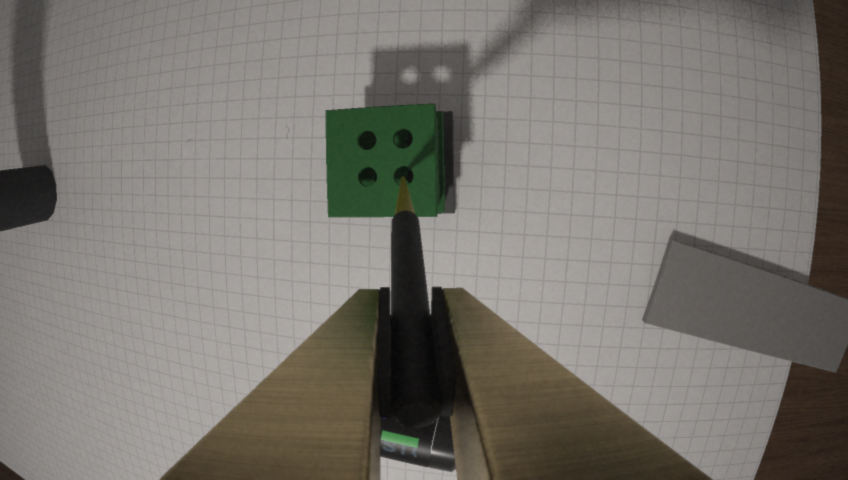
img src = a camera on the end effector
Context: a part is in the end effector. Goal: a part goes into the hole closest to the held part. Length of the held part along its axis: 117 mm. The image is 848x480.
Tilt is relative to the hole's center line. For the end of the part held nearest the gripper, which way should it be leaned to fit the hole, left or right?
left
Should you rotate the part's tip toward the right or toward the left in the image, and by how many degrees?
Toward the right, 13°
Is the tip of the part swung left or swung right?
It's swung left.
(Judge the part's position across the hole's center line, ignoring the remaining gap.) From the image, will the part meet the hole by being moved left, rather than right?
Yes
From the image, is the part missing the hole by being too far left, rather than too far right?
No
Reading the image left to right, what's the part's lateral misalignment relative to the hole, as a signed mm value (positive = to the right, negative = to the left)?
+0.9 mm
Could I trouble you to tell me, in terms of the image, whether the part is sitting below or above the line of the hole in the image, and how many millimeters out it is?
Below, 0.8 mm
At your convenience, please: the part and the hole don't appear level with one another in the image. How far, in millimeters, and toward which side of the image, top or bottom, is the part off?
Toward the bottom, 0.8 mm
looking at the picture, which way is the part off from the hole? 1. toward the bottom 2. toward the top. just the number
1
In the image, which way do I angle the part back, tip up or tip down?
Tip down
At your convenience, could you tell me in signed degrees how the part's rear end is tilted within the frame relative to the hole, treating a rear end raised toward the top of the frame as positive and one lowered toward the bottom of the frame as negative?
-19°
